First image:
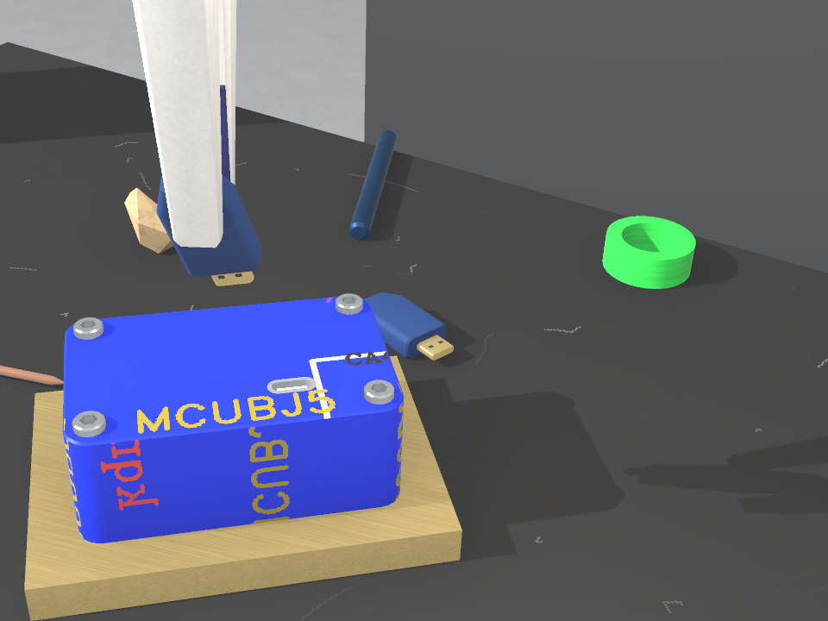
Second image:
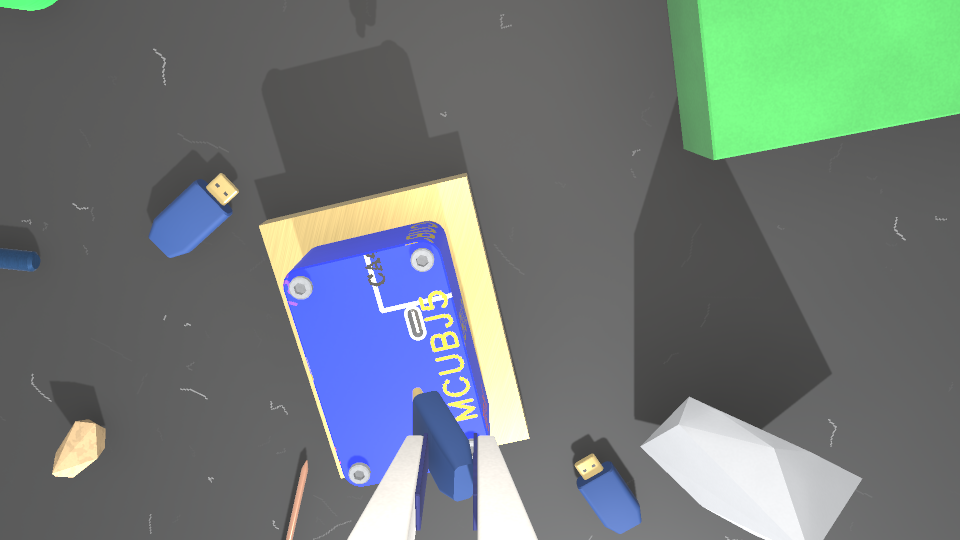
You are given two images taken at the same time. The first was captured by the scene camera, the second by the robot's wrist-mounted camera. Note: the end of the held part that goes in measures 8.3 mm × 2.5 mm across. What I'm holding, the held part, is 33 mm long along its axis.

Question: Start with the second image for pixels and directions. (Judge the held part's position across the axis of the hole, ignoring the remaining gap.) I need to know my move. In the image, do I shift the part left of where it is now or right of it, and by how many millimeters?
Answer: Left of it, 4.7 mm

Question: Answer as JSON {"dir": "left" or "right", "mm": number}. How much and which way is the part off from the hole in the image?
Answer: {"dir": "right", "mm": 4.7}

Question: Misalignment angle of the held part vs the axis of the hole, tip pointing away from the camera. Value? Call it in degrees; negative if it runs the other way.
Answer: -6

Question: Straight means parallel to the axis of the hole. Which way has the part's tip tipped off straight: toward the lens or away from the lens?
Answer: Toward the lens, by 6°.

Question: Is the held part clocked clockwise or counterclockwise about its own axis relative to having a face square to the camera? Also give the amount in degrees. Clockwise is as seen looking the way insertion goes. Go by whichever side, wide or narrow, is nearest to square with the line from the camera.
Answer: 24° clockwise

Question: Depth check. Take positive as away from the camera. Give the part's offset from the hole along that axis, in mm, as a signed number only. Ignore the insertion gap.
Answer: +10.2

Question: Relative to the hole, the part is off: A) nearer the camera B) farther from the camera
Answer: B

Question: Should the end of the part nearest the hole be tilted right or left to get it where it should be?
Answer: right

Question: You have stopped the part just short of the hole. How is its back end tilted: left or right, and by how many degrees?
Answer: Right, 25°

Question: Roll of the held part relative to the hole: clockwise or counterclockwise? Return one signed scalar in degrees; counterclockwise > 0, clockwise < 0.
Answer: -13

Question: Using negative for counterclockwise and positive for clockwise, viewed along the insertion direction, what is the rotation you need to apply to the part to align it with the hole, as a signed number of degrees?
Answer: -13°

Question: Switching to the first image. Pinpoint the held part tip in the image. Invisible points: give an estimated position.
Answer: [234, 280]

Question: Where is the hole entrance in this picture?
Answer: [291, 385]

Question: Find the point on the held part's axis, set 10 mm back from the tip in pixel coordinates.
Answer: [221, 251]

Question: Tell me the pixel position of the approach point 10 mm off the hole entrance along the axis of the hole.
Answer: [290, 348]

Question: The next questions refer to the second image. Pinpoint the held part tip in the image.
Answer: [416, 400]

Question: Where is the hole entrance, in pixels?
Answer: [415, 323]

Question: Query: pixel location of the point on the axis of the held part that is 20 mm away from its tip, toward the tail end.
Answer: [443, 447]

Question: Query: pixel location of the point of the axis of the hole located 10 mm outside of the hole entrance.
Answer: [412, 335]

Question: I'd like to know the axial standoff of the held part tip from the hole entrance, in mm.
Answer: 28.3

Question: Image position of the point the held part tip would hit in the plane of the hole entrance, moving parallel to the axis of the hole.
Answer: [424, 358]

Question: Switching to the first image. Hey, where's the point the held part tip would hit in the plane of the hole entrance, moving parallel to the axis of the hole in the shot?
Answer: [240, 390]

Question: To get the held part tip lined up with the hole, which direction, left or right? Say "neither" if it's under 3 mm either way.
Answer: right

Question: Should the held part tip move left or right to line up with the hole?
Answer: right

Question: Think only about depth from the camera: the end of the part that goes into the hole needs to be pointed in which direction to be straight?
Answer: Toward the camera
